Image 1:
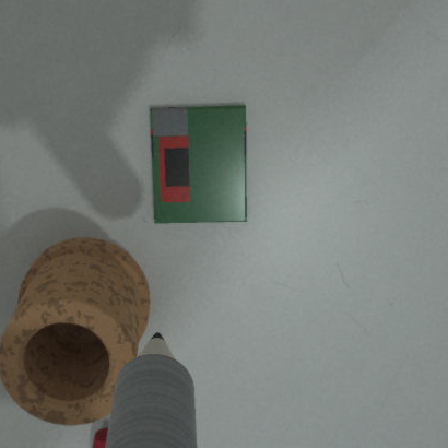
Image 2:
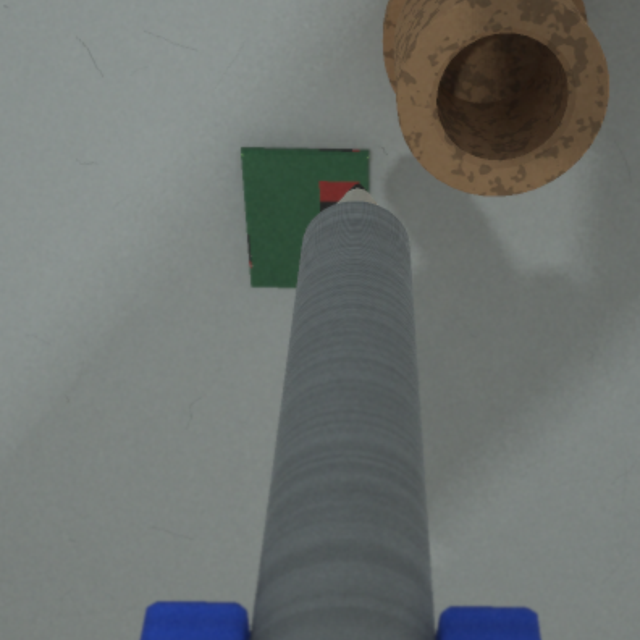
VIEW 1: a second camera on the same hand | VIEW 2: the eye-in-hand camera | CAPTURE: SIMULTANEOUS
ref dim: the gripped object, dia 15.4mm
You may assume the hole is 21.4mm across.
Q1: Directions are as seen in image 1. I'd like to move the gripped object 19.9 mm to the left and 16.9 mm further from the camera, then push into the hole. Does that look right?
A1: Yes. It's already straight, so go ahead.
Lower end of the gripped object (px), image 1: (157, 335)
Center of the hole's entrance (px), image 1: (65, 364)
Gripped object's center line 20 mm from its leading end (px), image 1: (154, 390)
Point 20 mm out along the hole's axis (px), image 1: (48, 419)
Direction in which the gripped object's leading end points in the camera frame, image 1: [0.05, -0.20, 0.98]
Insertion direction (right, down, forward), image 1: [0.05, -0.20, 0.98]
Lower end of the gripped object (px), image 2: (358, 187)
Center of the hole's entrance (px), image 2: (503, 101)
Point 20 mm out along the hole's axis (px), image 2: (519, 153)
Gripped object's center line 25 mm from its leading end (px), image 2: (355, 269)
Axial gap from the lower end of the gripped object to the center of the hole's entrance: 7.4 mm
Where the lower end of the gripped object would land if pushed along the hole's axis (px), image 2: (358, 167)
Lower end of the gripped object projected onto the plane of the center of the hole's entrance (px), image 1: (158, 318)
